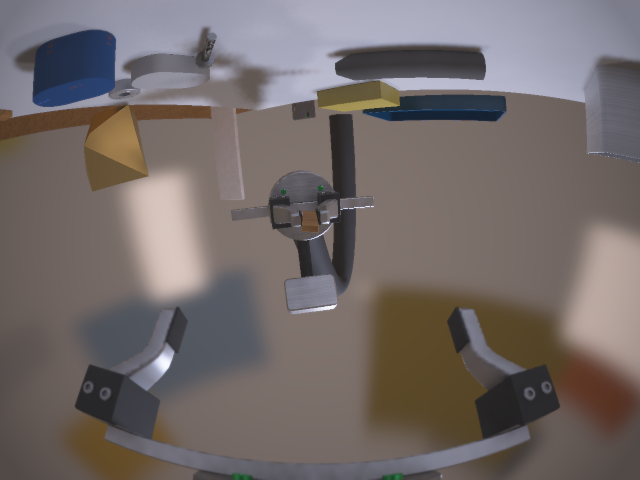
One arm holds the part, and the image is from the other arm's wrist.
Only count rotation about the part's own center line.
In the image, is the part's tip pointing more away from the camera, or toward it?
Toward

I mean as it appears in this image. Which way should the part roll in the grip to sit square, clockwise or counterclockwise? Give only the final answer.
Counterclockwise

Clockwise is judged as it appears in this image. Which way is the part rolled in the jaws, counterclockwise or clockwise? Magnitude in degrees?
7 degrees clockwise
